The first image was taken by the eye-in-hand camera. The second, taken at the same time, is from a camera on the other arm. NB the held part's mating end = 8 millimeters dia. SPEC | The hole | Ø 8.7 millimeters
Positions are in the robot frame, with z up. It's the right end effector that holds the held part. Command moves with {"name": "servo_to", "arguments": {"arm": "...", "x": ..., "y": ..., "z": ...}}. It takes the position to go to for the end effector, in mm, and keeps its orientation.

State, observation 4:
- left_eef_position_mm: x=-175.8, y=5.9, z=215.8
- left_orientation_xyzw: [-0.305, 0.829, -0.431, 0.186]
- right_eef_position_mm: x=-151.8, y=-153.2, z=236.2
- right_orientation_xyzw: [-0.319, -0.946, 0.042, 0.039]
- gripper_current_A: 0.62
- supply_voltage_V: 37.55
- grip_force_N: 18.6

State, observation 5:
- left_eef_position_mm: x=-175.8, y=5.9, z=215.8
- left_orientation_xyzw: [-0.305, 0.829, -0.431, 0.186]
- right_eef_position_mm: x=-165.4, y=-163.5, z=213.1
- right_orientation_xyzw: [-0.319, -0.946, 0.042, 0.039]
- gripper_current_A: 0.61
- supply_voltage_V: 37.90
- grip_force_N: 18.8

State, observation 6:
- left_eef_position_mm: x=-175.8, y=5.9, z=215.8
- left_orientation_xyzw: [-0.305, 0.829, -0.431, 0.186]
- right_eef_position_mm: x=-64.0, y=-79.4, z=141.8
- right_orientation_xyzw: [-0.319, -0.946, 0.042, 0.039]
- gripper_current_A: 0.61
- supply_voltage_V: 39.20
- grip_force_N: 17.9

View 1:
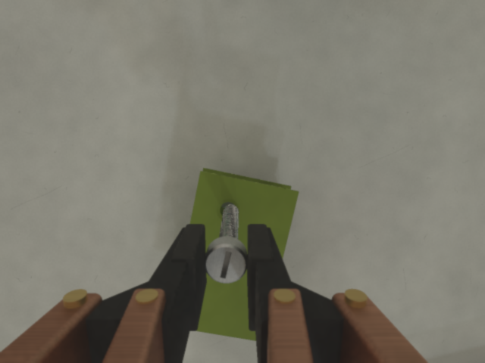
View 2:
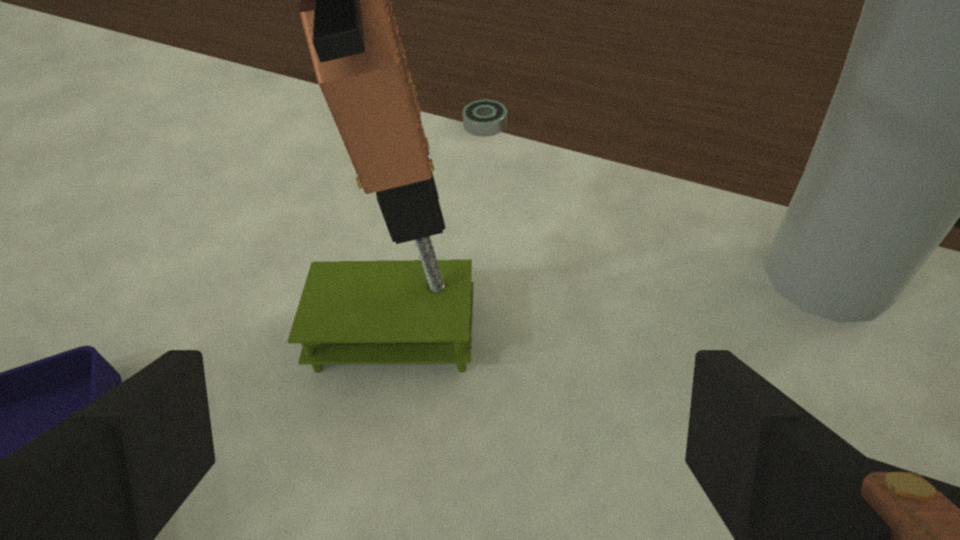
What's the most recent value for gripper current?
0.61 A
